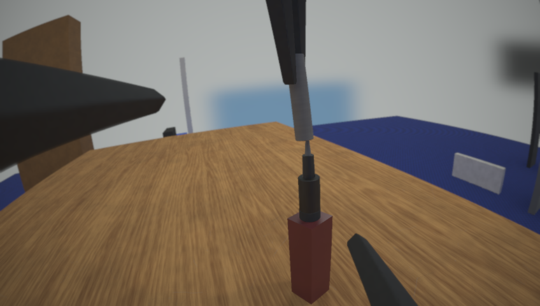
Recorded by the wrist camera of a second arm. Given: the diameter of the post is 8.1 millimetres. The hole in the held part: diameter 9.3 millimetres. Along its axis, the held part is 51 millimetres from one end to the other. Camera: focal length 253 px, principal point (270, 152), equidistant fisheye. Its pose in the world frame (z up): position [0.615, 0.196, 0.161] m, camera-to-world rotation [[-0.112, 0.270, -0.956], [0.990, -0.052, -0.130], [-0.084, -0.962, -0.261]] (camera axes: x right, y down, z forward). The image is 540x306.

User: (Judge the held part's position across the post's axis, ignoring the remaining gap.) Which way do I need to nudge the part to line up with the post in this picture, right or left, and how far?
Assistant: Right, 1.6 mm
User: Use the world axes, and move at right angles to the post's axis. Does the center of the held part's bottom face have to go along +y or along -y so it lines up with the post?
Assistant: +y
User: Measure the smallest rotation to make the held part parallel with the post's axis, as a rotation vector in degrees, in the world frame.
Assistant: [-3, 3, 0]
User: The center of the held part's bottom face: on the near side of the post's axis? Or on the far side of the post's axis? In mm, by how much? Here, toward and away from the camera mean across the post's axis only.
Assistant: Can't tell exactly from this view: somewhere between 8.0 mm to the near side and 4.0 mm to the far side. A closer look or another angle would help.
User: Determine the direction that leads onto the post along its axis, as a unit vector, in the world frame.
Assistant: [0.00, 0.00, -1.00]
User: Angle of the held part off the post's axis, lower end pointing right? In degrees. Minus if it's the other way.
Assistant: +3
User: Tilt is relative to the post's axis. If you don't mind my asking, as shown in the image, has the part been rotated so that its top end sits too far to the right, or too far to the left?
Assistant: Its top end sits 3° too far to the left.
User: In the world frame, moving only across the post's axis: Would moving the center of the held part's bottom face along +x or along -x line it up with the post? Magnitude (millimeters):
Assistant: Can't tell exactly from this view: probably between 6.0 mm -x and 6.0 mm +x. A closer look or another angle would help.
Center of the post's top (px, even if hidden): (307, 140)
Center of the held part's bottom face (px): (304, 139)
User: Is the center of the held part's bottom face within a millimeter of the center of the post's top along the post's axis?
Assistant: Yes
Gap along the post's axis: 1.0 mm
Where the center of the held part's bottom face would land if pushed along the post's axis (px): (304, 141)
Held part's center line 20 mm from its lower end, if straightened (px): (302, 106)
